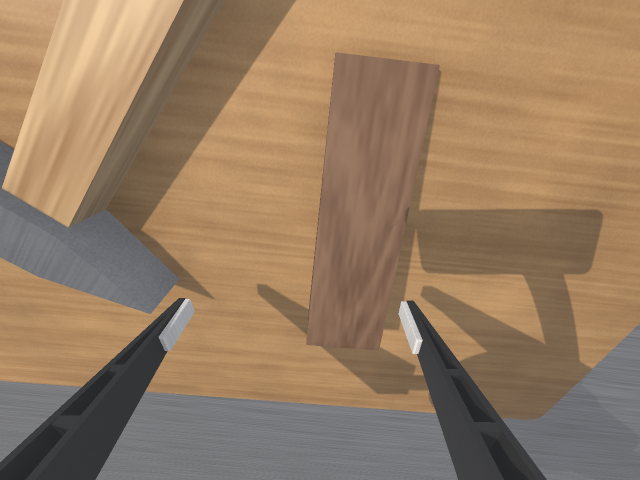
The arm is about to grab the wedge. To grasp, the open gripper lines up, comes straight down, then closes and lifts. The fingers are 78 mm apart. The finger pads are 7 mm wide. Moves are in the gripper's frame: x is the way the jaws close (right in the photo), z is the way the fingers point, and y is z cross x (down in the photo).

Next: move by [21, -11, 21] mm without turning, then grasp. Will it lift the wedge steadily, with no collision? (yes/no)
yes
